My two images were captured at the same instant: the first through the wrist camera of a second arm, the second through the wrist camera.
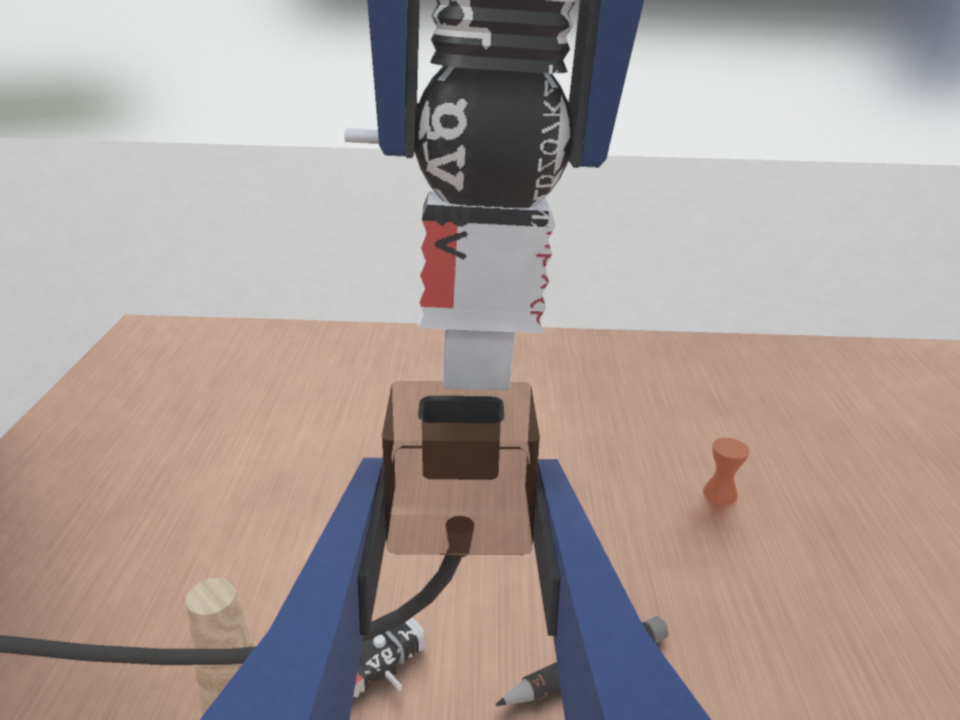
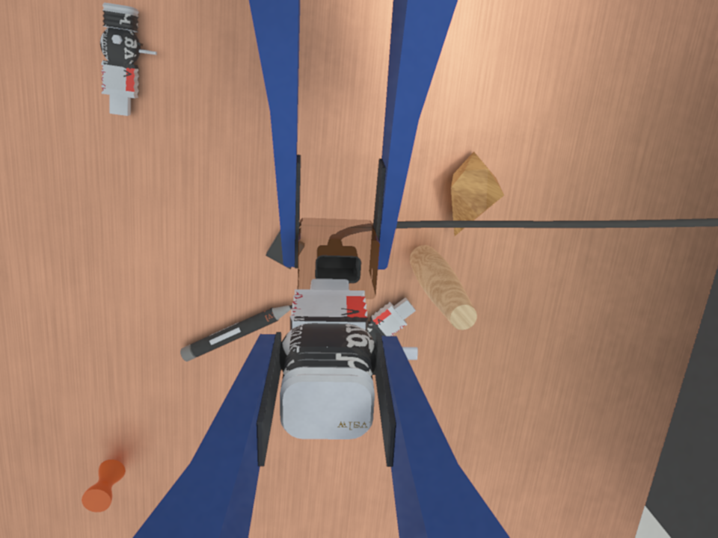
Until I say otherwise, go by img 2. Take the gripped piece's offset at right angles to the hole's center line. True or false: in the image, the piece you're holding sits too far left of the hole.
True
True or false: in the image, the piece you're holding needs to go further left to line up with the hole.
False
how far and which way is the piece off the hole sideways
3.1 mm left
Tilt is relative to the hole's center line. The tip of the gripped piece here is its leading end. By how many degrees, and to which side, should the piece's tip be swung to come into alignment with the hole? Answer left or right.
2 degrees, left
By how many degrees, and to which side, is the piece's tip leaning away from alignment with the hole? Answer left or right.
2 degrees, right
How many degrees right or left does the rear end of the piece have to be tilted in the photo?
2° right.
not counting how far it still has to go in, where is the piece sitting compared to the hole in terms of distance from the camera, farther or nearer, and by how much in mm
farther, 4.9 mm
